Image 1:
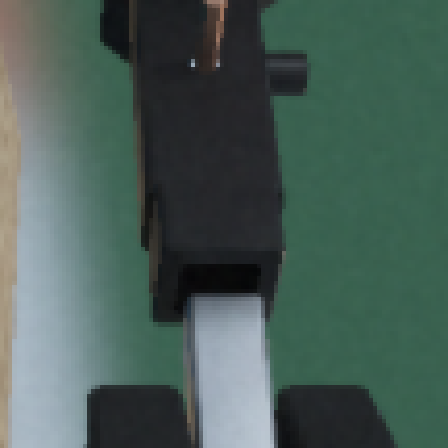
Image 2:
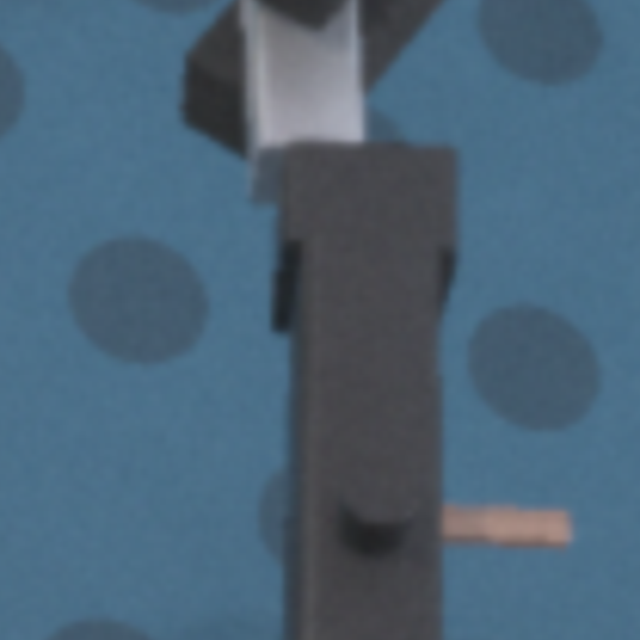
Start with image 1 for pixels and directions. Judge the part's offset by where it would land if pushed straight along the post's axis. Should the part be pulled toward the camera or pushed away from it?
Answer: pushed

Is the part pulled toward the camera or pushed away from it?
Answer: pulled

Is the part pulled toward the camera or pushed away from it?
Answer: pulled

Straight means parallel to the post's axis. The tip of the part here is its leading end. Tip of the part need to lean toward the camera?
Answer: No

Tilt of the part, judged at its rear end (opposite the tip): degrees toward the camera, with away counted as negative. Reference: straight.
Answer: -3.3°
